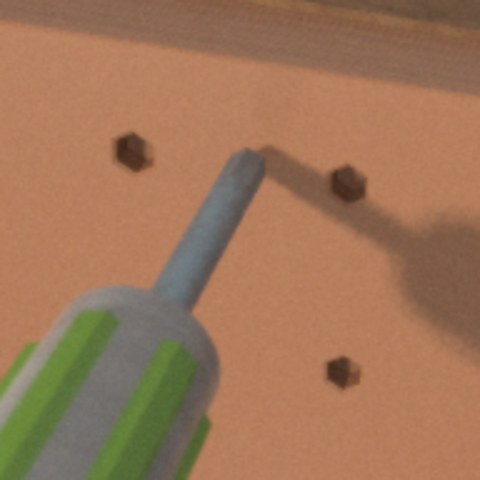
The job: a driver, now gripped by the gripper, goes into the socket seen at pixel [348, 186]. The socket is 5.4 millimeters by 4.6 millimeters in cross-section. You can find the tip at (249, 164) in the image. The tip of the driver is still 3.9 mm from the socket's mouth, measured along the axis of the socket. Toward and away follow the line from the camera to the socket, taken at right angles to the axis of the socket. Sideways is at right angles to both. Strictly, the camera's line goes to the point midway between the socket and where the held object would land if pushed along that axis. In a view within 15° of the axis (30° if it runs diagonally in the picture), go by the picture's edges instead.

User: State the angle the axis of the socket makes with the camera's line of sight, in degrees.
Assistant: 23°
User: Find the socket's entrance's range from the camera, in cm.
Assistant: 21.2 cm
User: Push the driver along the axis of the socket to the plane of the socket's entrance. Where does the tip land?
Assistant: (255, 153)
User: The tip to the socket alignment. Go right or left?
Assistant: right
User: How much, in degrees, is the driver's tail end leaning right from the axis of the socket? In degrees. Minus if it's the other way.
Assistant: 1
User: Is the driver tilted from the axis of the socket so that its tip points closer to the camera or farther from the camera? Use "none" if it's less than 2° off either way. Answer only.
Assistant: none
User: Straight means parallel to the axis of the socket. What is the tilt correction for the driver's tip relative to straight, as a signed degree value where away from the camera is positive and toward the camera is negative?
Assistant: +2°
